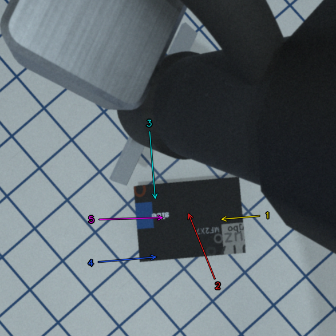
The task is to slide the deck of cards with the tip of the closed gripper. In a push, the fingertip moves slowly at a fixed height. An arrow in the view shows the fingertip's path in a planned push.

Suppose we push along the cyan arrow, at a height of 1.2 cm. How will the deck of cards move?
It slides, and turns counterclockwise by about 20° (seen from above).
